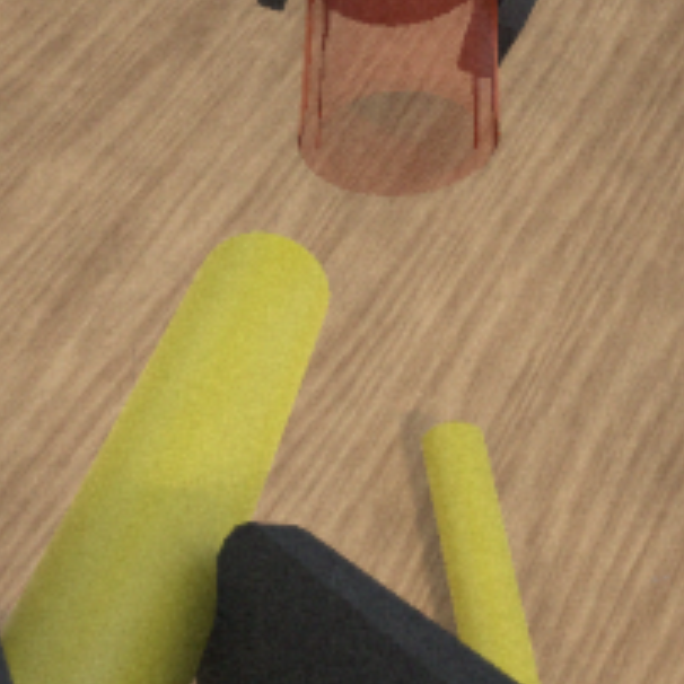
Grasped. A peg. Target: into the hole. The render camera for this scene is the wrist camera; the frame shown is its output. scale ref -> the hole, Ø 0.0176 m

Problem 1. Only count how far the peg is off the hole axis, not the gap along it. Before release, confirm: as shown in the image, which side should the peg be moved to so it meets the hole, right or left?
Right
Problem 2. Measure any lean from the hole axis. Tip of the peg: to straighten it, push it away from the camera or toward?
Toward
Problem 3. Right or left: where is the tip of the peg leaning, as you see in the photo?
right
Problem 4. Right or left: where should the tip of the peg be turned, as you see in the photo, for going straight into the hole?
left
